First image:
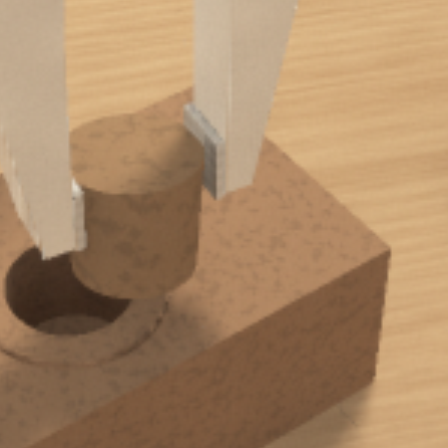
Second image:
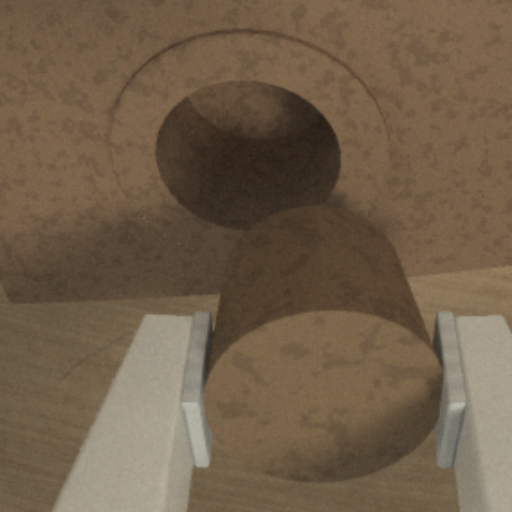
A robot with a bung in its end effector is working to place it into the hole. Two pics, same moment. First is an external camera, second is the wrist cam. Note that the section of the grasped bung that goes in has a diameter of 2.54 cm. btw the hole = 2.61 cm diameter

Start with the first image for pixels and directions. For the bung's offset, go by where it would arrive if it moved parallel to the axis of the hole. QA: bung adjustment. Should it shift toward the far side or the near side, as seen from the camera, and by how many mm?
Far side, 6.0 mm
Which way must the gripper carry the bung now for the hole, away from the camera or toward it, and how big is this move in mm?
Away from the camera, 6.0 mm.
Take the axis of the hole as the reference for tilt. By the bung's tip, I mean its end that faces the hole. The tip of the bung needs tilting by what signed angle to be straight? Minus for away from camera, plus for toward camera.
-9.9°
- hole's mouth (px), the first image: [69, 284]
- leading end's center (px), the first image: [133, 259]
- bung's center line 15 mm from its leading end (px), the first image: [131, 194]
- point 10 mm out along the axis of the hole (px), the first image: [67, 249]
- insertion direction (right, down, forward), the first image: [0.04, 0.80, 0.60]
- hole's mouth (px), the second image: [247, 160]
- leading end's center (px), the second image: [312, 281]
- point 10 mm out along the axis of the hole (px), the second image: [241, 205]
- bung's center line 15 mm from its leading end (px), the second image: [320, 352]
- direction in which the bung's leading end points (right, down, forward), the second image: [-0.07, -0.36, 0.93]
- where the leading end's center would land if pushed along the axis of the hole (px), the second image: [313, 219]
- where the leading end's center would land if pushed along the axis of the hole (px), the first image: [135, 305]
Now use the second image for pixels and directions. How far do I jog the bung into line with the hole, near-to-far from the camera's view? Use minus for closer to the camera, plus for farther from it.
-9.9 mm
